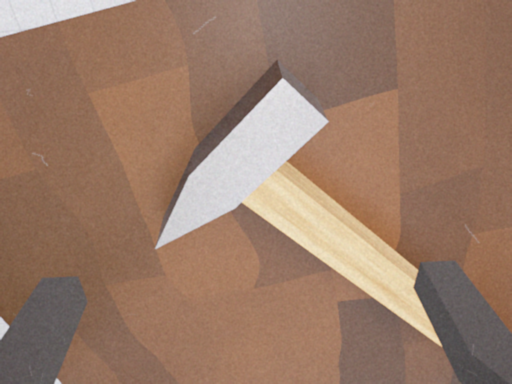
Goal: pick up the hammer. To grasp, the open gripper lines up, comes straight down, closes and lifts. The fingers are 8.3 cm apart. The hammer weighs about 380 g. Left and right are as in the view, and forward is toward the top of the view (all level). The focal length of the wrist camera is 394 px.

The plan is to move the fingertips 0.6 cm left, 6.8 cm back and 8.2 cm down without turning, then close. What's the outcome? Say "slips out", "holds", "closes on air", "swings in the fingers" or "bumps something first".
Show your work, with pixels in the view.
Open fingertips: [156, 260] and [316, 254]
Their height above the table: 0.9 cm
Way in: a finger hits the hammer at [337, 257].
Answer: bumps something first

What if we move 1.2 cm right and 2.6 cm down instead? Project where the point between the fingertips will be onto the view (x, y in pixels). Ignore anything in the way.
[286, 217]

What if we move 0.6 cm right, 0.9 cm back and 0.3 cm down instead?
[273, 298]

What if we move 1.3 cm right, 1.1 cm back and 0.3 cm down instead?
[299, 301]

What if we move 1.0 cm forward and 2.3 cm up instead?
[254, 337]

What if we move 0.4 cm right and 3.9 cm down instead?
[259, 193]

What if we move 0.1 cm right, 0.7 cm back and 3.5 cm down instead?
[251, 218]

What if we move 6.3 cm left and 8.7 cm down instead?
[98, 134]

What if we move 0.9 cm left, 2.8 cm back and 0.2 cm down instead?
[220, 344]
